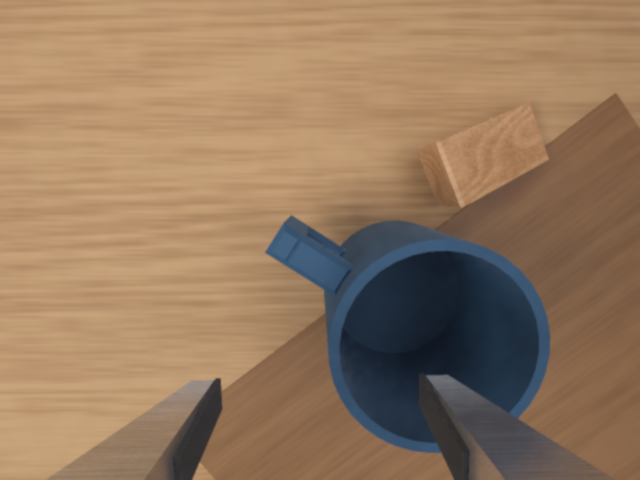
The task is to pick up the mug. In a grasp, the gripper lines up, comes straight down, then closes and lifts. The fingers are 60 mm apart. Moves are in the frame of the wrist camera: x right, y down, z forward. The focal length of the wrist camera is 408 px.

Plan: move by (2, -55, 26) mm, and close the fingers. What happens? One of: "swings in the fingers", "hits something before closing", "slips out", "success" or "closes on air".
hits something before closing

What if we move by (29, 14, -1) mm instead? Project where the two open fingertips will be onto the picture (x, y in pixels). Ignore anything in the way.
(317, 441) and (515, 437)

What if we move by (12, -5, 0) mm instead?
(260, 377) and (456, 373)

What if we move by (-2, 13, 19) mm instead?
(228, 410) and (398, 406)

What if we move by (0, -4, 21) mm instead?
(236, 358) and (404, 354)

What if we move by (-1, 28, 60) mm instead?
(251, 404) and (384, 402)

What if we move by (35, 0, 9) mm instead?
(337, 382) and (519, 378)

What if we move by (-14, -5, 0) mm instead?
(176, 378) and (372, 374)
